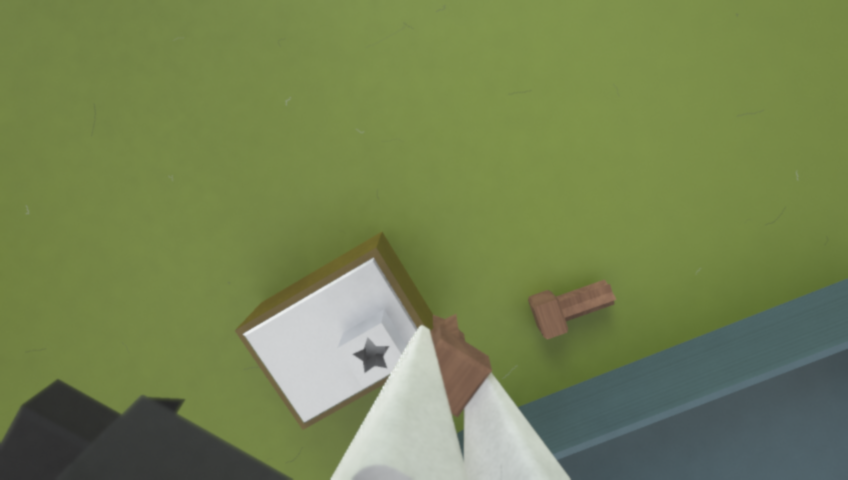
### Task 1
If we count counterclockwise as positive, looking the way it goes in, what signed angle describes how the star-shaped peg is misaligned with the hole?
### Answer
26°
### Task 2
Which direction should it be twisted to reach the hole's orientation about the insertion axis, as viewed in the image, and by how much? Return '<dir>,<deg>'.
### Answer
clockwise,26
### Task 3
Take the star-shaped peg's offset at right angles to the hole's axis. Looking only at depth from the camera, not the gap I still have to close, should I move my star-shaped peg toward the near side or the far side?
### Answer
Toward the far side.
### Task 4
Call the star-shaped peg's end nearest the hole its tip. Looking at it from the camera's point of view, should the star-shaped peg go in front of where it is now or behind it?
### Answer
behind
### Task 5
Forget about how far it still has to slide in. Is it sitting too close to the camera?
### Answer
Yes
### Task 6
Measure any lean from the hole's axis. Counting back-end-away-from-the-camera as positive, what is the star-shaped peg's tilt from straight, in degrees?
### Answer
3 degrees
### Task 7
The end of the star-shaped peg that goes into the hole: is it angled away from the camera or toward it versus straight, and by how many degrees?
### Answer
Toward the camera, 3°
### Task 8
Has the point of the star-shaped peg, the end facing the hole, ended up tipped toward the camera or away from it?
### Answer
Toward the camera
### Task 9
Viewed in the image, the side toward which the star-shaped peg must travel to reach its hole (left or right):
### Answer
Left
